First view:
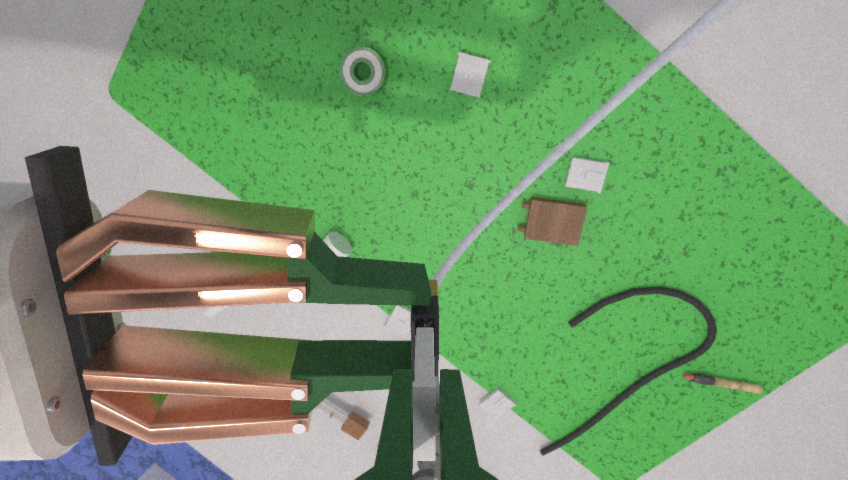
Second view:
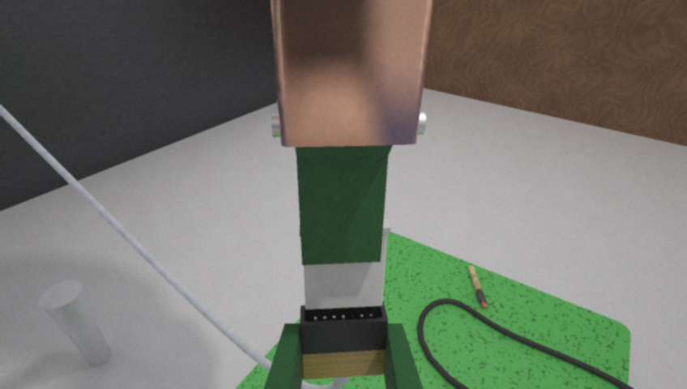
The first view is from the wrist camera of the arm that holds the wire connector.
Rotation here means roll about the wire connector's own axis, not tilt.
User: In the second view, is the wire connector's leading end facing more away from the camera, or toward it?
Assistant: away
